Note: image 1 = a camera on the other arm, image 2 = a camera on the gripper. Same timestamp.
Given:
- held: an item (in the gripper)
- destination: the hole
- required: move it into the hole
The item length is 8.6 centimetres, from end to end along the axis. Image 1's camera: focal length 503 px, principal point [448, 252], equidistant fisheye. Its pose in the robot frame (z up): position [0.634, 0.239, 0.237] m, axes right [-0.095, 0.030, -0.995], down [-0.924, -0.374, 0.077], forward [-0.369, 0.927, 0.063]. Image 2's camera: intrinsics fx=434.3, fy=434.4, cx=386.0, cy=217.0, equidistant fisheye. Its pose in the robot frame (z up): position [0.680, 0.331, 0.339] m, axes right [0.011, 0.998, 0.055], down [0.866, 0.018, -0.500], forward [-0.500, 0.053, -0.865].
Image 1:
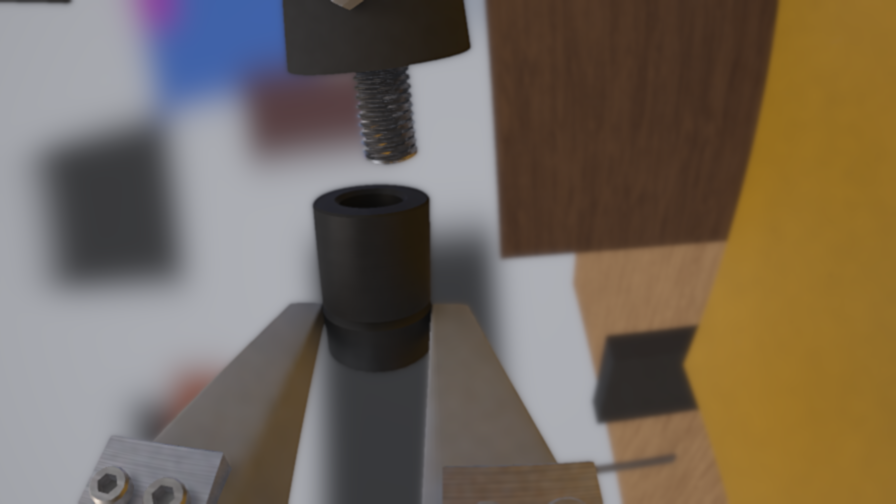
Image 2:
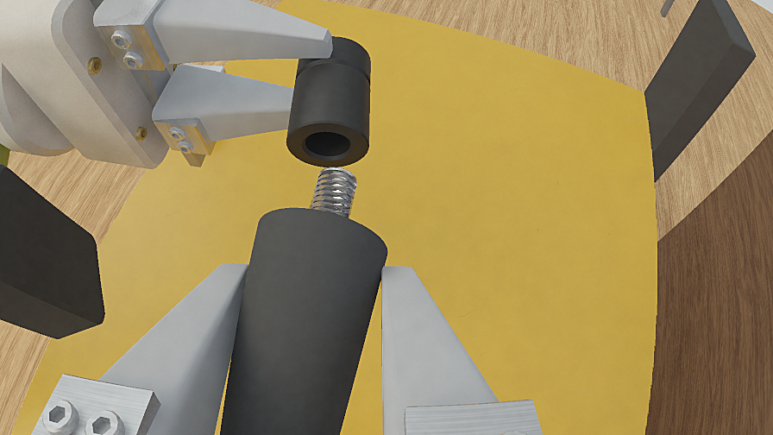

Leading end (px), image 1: [391, 155]
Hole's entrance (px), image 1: [370, 197]
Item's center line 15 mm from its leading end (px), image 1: [380, 71]
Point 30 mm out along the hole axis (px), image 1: [365, 22]
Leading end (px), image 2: [338, 177]
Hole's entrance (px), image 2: [327, 146]
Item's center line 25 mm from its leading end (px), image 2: [315, 271]
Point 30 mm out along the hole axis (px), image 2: [320, 262]
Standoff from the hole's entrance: 6.8 mm
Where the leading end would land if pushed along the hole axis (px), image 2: [339, 154]
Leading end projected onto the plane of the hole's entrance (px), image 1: [392, 193]
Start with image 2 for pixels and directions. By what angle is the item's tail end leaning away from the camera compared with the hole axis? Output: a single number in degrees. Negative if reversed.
-3
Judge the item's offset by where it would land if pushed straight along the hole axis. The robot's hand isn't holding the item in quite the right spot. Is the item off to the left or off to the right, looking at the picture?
It's off to the right.
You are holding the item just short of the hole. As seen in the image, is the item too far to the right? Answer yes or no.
Yes
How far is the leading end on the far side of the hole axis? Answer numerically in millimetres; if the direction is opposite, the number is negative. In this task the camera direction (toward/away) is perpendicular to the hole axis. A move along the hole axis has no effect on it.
3.1
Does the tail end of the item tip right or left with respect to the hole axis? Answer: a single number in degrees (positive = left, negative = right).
10
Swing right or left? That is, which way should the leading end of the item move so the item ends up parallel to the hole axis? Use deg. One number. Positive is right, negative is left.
-10
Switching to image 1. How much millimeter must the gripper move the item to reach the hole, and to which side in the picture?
3.8 mm to the left
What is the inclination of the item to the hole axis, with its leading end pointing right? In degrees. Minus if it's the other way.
6
